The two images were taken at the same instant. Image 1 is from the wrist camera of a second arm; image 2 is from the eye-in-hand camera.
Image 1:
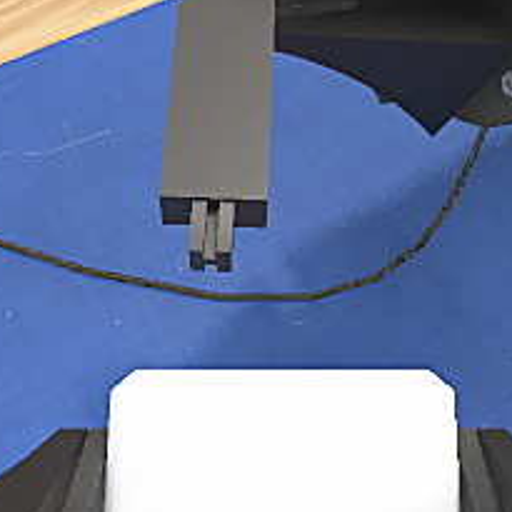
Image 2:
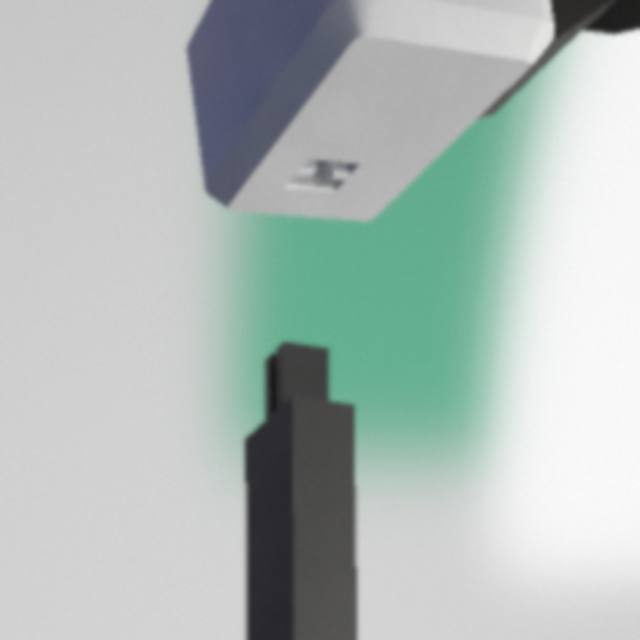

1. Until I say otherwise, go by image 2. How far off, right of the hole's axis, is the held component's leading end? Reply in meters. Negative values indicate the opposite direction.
-0.005

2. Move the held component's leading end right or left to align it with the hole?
right

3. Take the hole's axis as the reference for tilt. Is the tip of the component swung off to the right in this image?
Yes.

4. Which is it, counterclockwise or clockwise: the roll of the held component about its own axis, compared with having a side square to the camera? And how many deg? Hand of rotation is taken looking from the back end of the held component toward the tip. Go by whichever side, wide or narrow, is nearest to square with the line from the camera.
22.7° clockwise

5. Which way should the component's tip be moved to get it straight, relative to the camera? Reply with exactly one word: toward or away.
toward
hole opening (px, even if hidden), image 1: (223, 394)
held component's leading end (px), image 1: (210, 262)
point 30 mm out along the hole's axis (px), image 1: (228, 136)
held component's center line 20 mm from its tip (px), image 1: (220, 120)
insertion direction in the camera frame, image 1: [0.00, 0.94, -0.35]
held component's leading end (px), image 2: (296, 353)
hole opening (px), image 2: (322, 175)
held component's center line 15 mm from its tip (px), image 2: (297, 509)
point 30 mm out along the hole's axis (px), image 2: (364, 489)
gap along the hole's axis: 0.016 m
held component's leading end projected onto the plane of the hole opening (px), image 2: (273, 182)
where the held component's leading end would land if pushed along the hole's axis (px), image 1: (206, 404)
